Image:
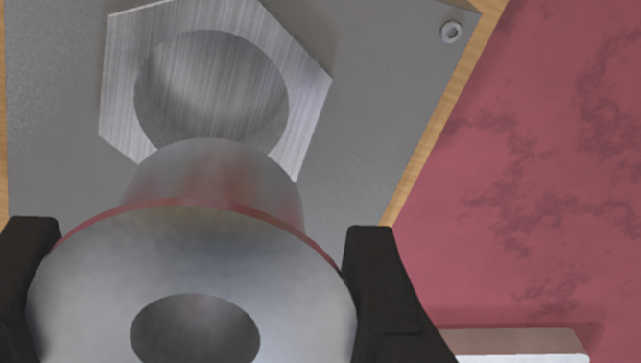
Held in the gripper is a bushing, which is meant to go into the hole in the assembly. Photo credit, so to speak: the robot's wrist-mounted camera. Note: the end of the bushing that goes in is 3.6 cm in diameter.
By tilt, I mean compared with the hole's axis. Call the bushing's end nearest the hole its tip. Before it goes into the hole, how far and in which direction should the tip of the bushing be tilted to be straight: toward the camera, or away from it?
2° toward the camera

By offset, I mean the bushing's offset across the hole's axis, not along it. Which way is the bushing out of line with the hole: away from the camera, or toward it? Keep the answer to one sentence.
It is out of line away from the camera.

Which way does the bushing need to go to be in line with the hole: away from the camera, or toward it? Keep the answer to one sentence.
It needs to go toward the camera.

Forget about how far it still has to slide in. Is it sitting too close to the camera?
No

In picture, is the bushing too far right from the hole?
Yes

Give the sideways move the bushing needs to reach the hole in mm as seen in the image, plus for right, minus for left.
-4 mm

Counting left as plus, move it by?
4 mm
